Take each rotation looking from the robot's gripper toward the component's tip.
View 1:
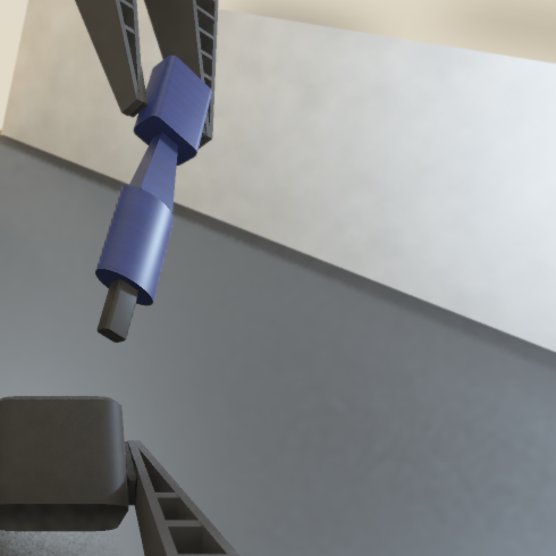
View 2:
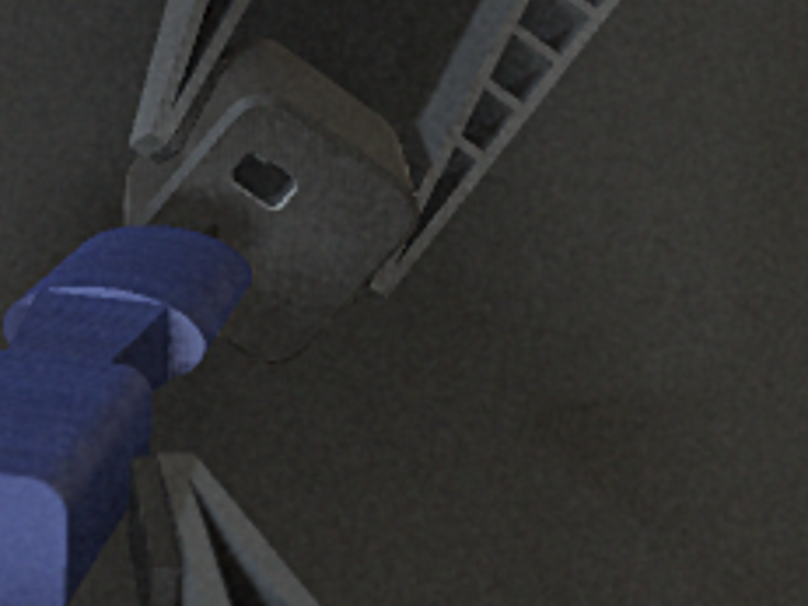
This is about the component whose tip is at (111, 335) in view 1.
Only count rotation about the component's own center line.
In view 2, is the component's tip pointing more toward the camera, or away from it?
away
